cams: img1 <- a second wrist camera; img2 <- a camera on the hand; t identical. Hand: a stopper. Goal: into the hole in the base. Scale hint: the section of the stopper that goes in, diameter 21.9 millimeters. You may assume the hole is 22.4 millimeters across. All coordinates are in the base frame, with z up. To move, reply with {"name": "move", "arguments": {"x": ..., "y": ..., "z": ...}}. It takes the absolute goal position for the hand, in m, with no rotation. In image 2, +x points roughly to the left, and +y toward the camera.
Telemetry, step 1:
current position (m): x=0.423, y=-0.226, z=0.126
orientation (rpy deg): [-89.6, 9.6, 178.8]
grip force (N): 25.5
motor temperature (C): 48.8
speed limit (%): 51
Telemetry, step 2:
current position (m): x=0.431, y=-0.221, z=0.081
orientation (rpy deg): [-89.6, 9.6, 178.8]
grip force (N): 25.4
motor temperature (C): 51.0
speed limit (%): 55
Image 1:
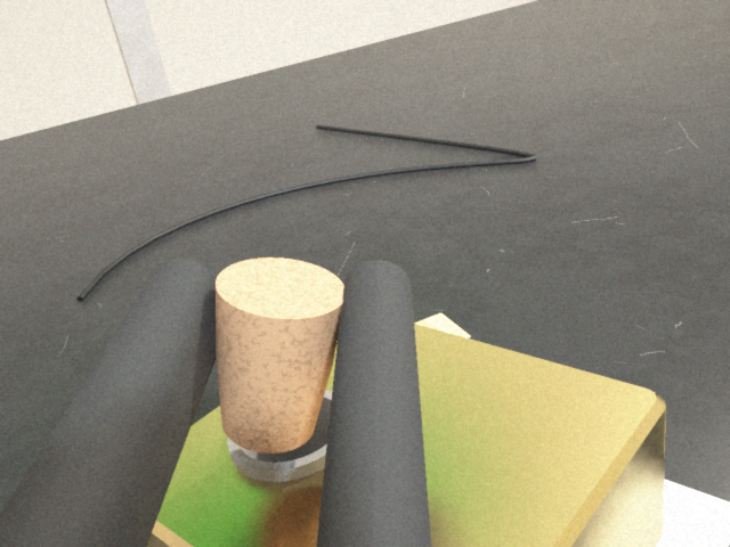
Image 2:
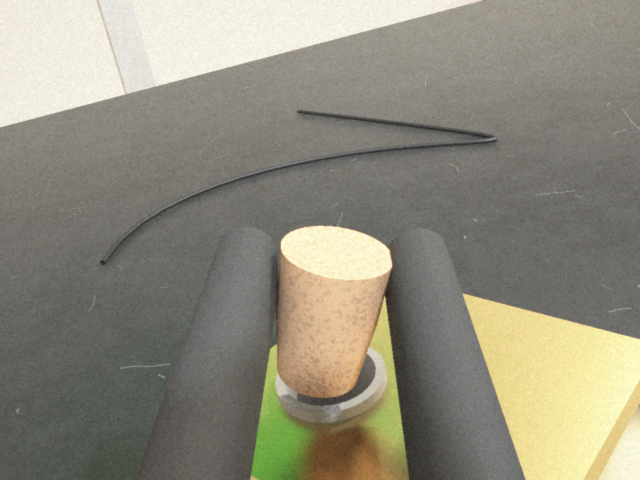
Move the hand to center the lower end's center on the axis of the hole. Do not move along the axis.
{"name": "move", "arguments": {"x": 0.429, "y": -0.230, "z": 0.081}}

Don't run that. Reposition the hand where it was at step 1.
{"name": "move", "arguments": {"x": 0.423, "y": -0.226, "z": 0.126}}
